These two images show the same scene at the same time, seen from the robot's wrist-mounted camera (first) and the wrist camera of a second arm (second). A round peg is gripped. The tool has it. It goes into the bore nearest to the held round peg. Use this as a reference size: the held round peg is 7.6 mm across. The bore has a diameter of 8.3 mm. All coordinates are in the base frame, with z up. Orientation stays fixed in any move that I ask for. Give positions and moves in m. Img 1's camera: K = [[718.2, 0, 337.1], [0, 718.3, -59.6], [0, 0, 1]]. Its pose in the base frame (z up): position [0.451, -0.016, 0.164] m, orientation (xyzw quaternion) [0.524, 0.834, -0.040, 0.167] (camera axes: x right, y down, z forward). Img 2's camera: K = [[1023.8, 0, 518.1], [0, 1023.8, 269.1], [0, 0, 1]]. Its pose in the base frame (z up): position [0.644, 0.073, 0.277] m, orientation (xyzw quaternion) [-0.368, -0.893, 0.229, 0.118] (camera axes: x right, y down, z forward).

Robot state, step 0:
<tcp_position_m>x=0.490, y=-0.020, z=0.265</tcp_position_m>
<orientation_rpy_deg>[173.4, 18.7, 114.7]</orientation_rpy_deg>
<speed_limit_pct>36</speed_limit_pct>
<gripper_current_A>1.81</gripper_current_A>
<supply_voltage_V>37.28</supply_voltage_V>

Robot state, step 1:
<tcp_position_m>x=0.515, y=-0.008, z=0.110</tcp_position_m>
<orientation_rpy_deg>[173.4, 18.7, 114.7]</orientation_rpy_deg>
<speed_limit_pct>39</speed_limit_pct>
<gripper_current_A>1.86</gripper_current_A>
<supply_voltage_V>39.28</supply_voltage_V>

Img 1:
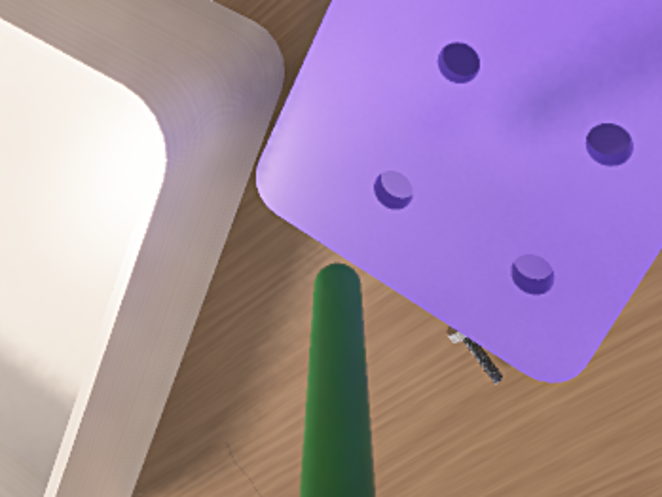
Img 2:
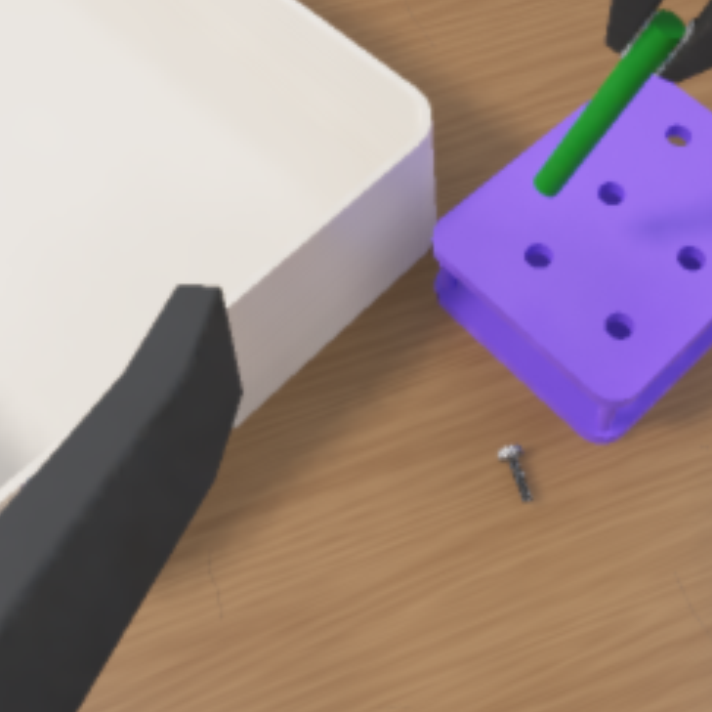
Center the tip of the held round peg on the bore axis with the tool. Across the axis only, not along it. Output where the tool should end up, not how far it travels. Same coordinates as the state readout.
x=0.515, y=-0.008, z=0.110
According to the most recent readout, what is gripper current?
1.86 A
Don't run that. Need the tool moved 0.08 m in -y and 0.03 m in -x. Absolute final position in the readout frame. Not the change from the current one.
x=0.485, y=-0.088, z=0.110
